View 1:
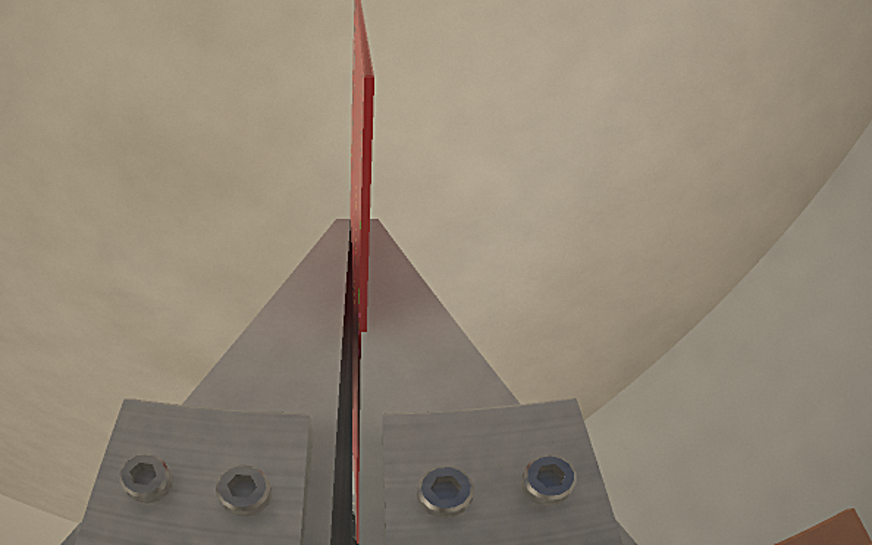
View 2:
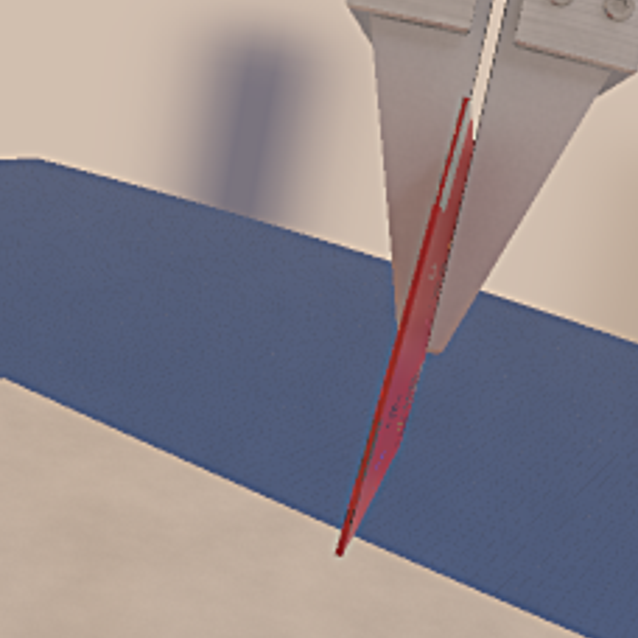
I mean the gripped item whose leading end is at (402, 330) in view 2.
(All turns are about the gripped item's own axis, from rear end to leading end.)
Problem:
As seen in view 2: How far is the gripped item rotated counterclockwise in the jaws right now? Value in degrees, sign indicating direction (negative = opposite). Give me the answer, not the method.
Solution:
-2
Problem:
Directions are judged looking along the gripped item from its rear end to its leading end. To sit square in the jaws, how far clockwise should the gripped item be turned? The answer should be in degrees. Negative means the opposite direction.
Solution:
+2
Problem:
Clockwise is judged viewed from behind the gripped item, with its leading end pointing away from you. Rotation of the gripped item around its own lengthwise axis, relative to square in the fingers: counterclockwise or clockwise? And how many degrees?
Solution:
2° counterclockwise
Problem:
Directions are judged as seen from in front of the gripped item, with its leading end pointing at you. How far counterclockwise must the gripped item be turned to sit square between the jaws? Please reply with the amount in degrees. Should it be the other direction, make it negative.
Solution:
+2
